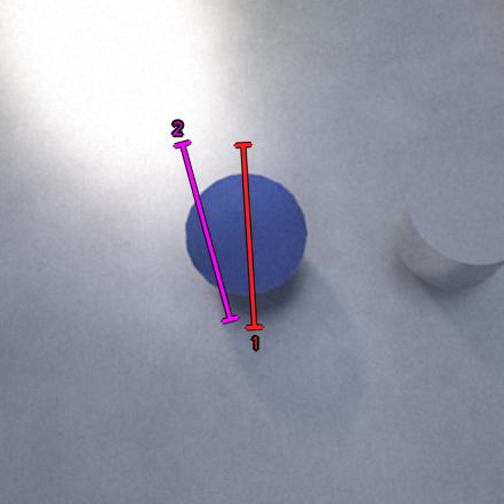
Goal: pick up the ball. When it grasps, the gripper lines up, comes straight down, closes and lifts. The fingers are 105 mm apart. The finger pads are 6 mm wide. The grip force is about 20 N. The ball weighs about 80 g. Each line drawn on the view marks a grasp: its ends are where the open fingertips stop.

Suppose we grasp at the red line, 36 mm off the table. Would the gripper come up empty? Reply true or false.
false
